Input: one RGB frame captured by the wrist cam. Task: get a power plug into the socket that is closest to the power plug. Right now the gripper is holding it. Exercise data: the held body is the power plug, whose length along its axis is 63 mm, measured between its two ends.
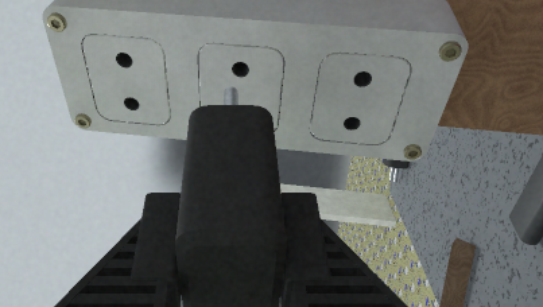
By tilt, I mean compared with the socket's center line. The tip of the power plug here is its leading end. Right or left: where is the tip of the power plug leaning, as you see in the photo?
left
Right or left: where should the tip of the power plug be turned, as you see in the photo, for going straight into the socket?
right
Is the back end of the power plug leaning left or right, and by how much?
Right, 8°
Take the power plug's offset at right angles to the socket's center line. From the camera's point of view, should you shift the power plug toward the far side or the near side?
The far side
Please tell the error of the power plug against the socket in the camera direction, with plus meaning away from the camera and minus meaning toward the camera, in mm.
-6.9 mm
